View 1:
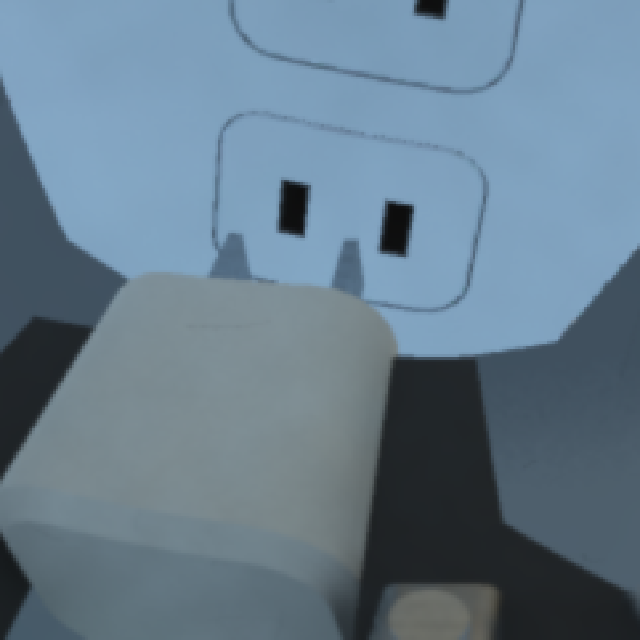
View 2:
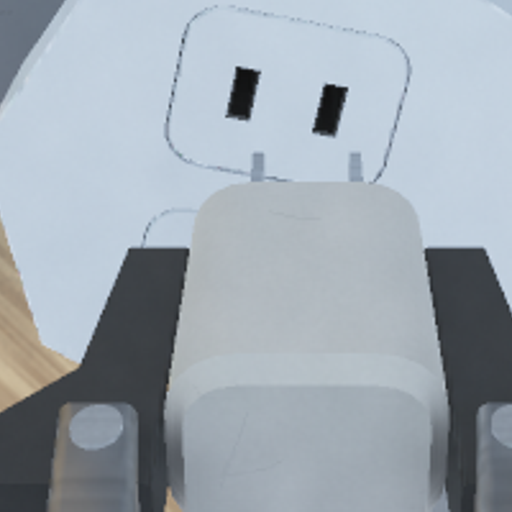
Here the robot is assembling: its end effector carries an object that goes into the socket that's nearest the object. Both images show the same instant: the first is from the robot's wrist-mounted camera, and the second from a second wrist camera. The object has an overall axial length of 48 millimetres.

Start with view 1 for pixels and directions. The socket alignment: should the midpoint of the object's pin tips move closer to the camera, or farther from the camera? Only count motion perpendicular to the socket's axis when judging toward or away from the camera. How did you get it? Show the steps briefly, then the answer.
View 1: leading end at [297, 257], socket at [344, 219]
View 2: leading end at [306, 171], socket at [286, 102]
Let g be the gap along the axis, d the offset away from view 1's camera, and s the offset to the right in view 1
s ≈ -3.8 mm
In view 1 it looks 5.8 mm out along the axis: 0.57 g + 0.82 d + 0.02 s = 5.8
In view 2 it looks 9.0 mm out along the axis: 0.49 g - 0.83 d - 0.28 s = 9.0
Solving: g = 13.0 mm, d = -1.9 mm
So: Farther
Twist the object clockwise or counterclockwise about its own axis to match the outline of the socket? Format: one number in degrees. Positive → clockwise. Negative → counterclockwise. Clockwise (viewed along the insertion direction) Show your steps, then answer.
Across its leading end, its midline runs from [234, 253] to [361, 260]
Matched to the socket, that would run from [233, 243] to [361, 270]
So it's rolled about 12° counterclockwise
So: 12
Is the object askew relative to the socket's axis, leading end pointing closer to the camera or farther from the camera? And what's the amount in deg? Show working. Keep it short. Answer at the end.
Leading end at [297, 257]
30 mm back along its center line: [231, 448]
If it were straight, that would be at [231, 448]
The difference has a component of 0.0 px closer to the camera
At about 6.79 px/mm, that's 0.0 / 6.79 = 0.0 mm
Its tail end leans asin(0.0 / 30) = 0° that way
So: 0 degrees
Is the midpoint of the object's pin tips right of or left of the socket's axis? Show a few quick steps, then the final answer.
Leading end at [297, 257], socket at [344, 219]
Gap along the axis ≈ 13.0 mm
Pushed straight in, it lands at [318, 198]
Its miss has a component of 31.7 px left
Scale that way ≈ 8.32 px/mm
Offset = 31.7 / 8.32 = 3.8 mm
So: Left
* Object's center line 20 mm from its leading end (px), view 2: [306, 267]
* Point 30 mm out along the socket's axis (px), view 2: [282, 229]
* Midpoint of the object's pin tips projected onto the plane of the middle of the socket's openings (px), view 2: [306, 121]
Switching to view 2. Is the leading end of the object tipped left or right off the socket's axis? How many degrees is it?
0 degrees
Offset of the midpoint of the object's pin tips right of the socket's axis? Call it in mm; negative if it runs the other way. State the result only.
2.9
